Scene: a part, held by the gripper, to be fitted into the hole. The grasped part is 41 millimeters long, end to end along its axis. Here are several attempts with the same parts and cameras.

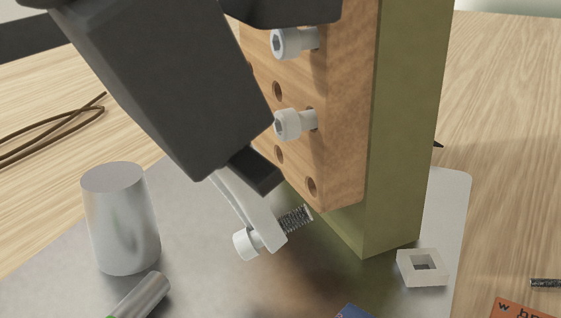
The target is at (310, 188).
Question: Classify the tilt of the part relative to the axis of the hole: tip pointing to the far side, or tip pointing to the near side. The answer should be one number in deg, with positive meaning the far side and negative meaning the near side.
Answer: -27

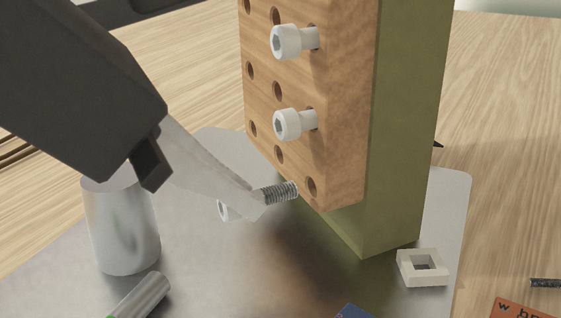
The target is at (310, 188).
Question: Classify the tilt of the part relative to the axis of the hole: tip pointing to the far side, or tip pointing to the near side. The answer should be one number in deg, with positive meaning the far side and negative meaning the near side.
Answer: -1

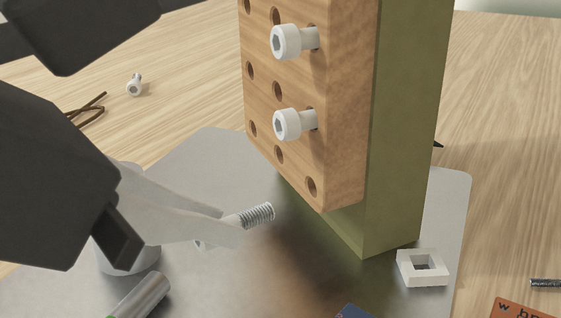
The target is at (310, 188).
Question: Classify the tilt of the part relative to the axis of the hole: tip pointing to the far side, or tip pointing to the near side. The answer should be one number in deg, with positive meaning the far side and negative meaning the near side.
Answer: 6

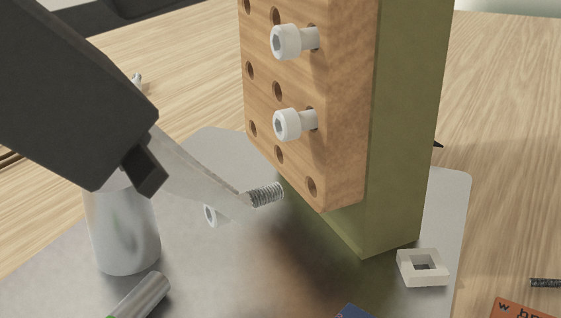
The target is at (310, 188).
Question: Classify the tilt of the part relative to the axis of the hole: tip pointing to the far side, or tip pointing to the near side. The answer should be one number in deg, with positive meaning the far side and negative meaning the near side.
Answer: 4

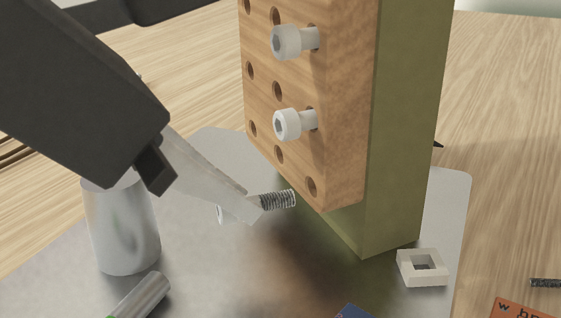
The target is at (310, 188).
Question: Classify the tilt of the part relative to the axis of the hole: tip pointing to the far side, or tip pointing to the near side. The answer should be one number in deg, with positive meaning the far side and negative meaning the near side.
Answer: -7
